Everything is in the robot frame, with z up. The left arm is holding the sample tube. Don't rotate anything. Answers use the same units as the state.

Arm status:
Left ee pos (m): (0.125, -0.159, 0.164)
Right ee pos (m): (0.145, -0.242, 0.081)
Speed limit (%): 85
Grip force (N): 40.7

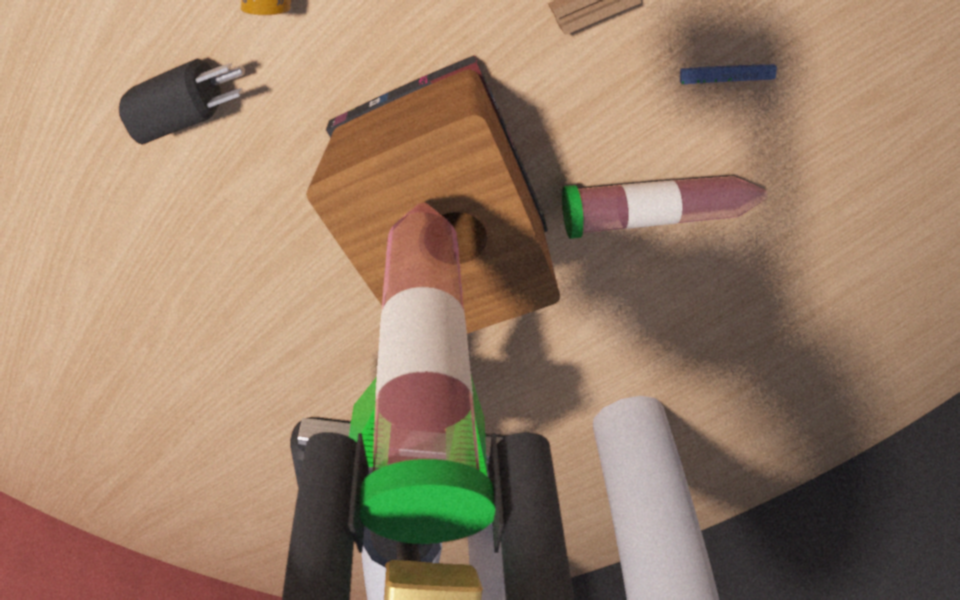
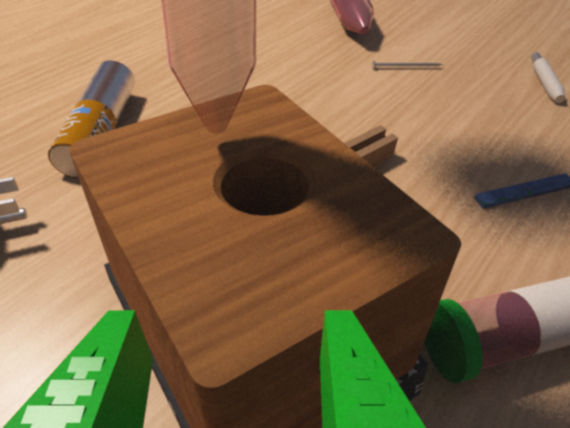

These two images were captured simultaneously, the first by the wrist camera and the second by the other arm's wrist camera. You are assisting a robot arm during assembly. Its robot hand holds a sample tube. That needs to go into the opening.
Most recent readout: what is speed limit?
85%
